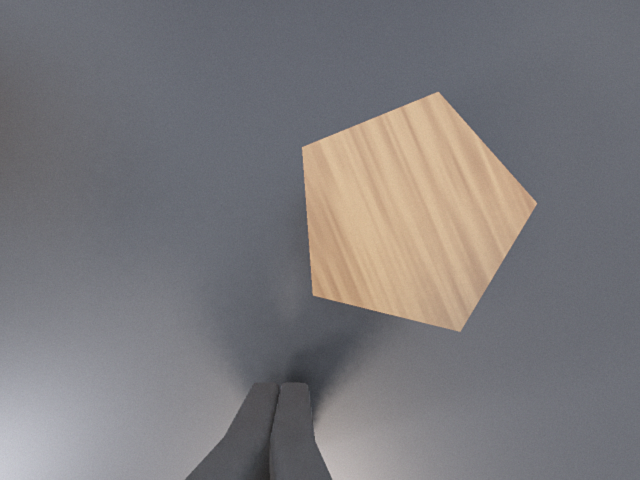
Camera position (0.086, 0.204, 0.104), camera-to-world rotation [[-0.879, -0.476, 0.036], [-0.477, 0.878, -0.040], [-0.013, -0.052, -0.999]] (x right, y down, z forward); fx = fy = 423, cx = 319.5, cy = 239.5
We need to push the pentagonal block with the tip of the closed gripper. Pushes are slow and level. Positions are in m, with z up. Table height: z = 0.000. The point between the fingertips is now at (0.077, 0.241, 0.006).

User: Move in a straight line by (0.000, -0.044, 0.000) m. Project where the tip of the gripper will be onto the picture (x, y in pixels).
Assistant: (370, 253)

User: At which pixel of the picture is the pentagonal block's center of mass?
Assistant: (392, 223)

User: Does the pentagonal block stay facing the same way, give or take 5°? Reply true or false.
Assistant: true
